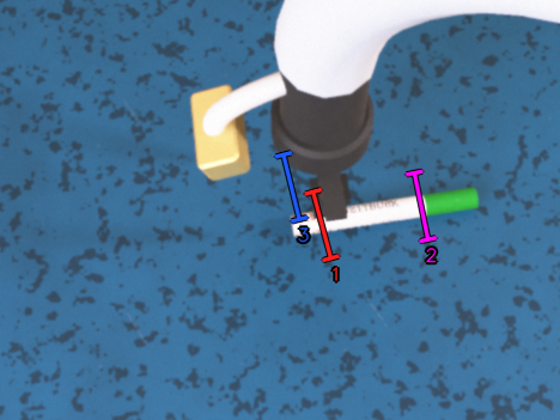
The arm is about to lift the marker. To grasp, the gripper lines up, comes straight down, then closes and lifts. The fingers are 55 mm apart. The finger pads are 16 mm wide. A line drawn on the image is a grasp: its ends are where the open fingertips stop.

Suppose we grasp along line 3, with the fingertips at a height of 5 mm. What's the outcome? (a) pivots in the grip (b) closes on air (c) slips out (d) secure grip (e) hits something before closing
e
